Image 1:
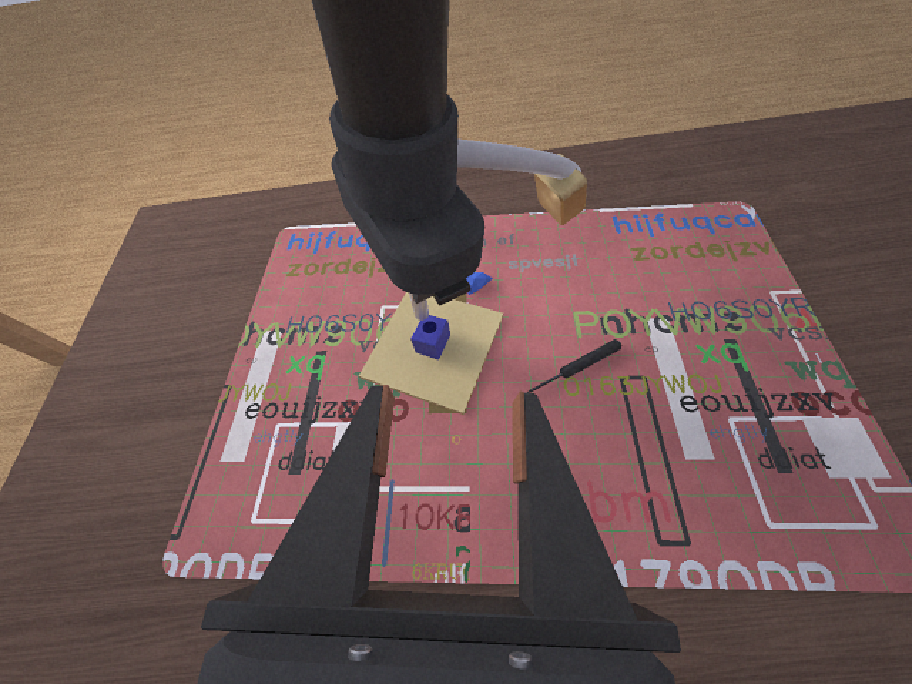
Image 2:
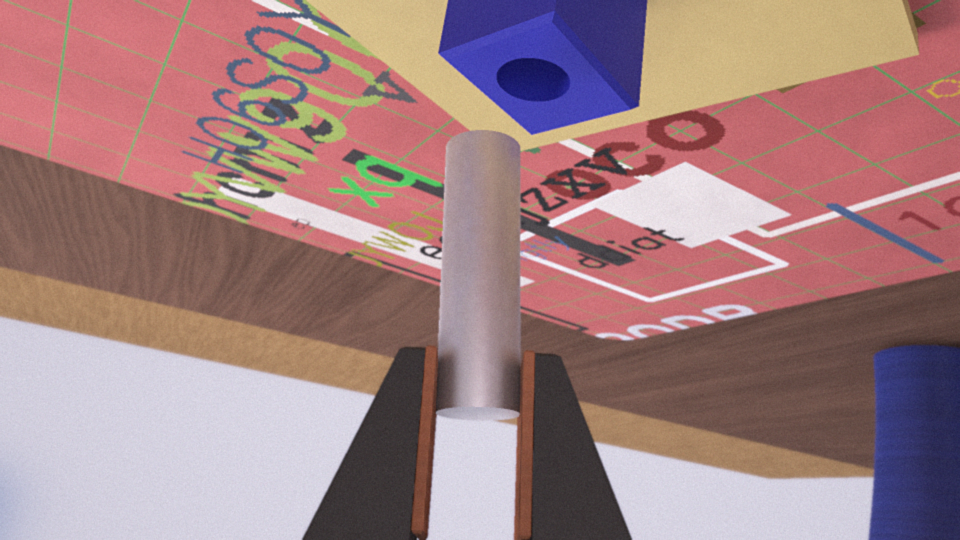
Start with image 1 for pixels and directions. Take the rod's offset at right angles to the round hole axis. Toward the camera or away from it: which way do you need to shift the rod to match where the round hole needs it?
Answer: Toward

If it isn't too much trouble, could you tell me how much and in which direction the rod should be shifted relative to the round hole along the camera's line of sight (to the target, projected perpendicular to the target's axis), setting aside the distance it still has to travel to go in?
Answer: 6 mm toward the camera

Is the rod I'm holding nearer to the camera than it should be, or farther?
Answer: It's farther than it should be.

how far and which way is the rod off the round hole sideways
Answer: 4 mm left

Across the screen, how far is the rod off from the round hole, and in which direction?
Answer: 4 mm to the left

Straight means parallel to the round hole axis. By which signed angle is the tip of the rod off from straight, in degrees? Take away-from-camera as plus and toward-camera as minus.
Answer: +6.5°

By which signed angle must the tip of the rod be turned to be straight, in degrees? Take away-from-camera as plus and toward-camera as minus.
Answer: -6.5°

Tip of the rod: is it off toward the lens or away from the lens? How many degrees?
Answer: Away from the lens, 6.5°

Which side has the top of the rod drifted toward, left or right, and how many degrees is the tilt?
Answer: Right, 2.1°
